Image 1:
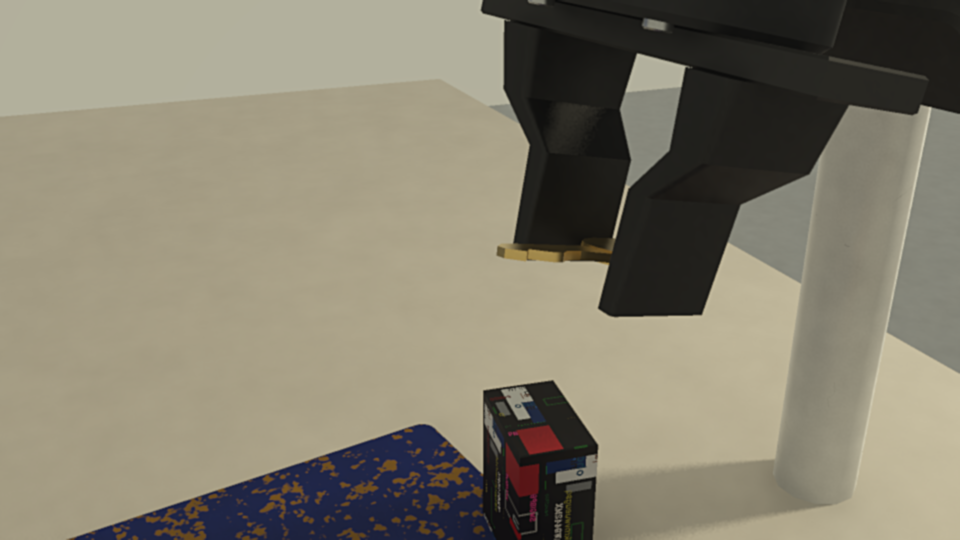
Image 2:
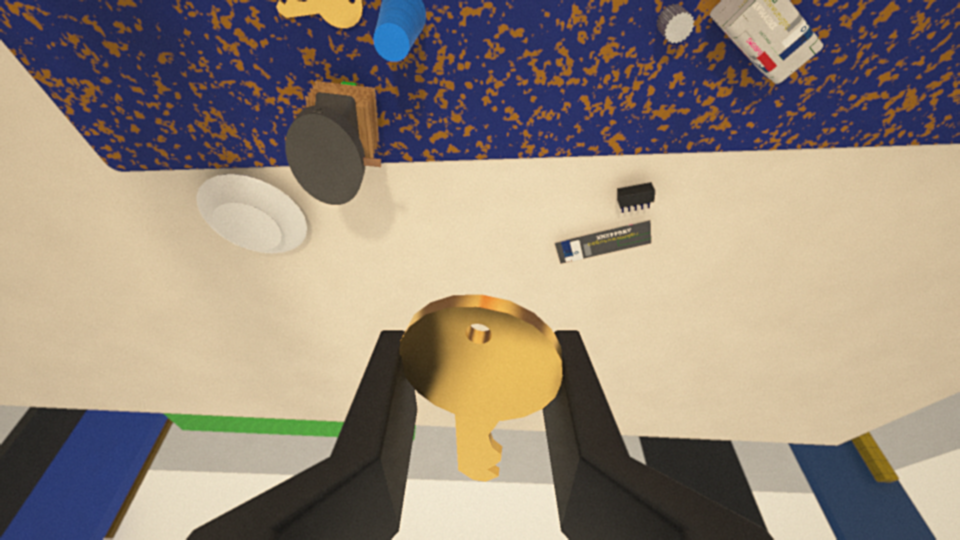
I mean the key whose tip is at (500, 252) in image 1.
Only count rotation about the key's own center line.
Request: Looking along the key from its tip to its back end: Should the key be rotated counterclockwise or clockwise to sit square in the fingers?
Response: clockwise
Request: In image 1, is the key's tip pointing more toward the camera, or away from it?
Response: toward
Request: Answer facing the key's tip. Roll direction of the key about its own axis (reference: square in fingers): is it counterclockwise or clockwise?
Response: counterclockwise
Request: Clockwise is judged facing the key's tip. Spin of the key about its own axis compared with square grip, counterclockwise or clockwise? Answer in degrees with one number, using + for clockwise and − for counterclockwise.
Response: -9
